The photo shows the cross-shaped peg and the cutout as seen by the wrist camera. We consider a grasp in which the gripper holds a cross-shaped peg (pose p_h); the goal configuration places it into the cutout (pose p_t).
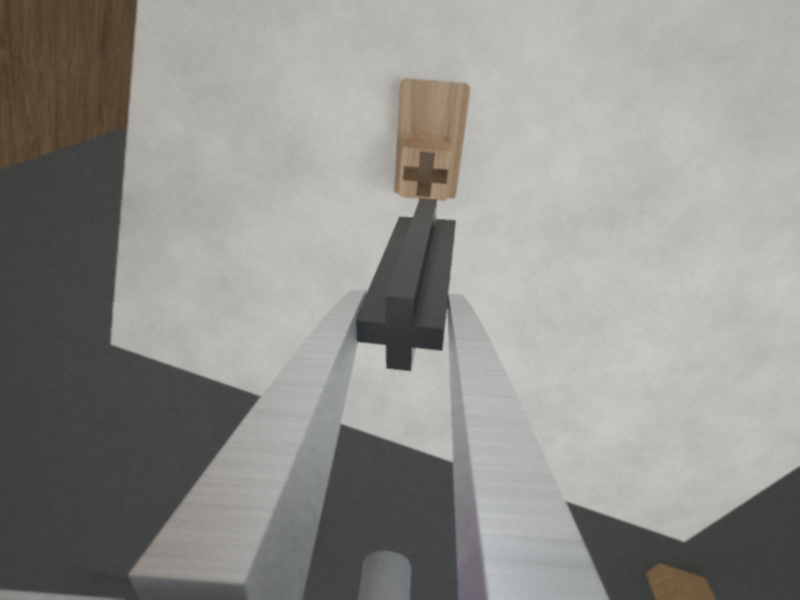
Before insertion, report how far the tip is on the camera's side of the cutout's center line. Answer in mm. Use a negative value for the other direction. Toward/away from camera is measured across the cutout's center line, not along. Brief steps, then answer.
Tip at (427, 226), cutout at (425, 175)
Gap along the axis ≈ 83.5 mm
Pushed straight in, it lands at (429, 176)
Its miss has a component of 1.8 px further from the camera
Scale that way ≈ 1.5 px/mm
Offset = 1.8 / 1.5 = 1.2 mm
Final answer: -1.2
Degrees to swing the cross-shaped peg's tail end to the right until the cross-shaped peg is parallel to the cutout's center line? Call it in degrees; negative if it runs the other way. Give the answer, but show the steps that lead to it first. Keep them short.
Tip at (427, 226)
50 mm back along its center line: (415, 271)
If it were straight, that would be at (425, 274)
The difference has a component of 9.7 px to the left
At about 2.45 px/mm, that's 9.7 / 2.45 = 4.0 mm
Its tail end leans asin(4.0 / 50) = 5° that way, so its tip points to the right
Final answer: +5
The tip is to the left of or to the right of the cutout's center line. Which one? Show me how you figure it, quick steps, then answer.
Tip at (427, 226), cutout at (425, 175)
Gap along the axis ≈ 83.5 mm
Pushed straight in, it lands at (429, 176)
Its miss has a component of 3.9 px to the right
Scale that way ≈ 1.51 px/mm
Offset = 3.9 / 1.51 = 2.6 mm
Final answer: Right
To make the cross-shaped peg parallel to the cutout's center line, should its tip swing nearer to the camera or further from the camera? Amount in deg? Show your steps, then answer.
If it were straight, the cross-shaped peg would be seen about 23° from end-on
It's seen about 22° from end-on
Its tail end leans 23 - 22 = 1° nearer to the camera, so its tip points further from the camera
Final answer: 1° nearer
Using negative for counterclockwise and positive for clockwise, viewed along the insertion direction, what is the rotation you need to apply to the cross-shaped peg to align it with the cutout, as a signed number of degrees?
+3°
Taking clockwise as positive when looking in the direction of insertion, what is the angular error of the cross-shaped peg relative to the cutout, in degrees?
-3°
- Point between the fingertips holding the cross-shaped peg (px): (406, 296)
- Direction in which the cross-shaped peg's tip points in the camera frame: [0.15, -0.51, 0.85]
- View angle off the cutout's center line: 16°
